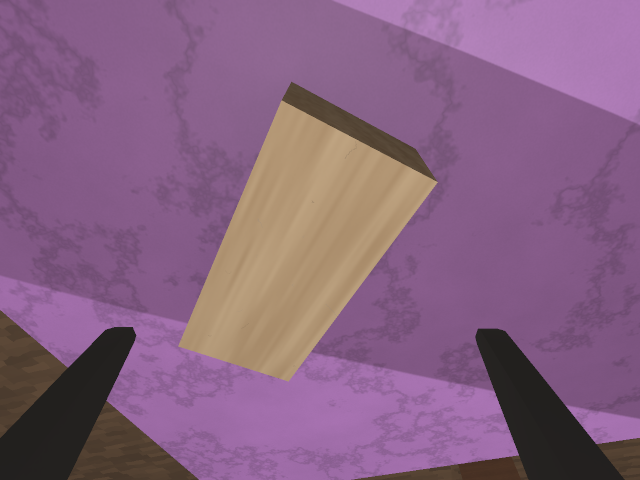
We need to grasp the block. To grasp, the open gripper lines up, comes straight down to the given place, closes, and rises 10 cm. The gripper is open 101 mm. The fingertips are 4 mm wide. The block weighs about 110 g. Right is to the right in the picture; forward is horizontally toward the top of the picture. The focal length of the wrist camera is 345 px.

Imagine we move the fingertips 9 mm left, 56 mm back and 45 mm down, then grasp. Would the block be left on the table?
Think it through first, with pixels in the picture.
Open fingertips: [192, 341] and [397, 341]
Their height above the table: 16 mm
Way in: clear.
The fingers overlap it by 16 mm from their tips.
They meet a corner or a slope.
That's too steep for friction to hold.
Answer: Yes.

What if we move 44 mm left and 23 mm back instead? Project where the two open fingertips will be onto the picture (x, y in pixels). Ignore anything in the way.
[25, 377] and [325, 379]

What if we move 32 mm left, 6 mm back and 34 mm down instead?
[97, 273] and [356, 273]

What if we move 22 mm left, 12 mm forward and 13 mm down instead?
[74, 271] and [398, 271]

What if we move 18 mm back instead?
[150, 370] and [462, 372]

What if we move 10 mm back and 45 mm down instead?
[191, 265] and [431, 265]

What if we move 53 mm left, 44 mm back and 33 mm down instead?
[80, 341] and [305, 342]

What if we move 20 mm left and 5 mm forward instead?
[59, 317] and [409, 318]
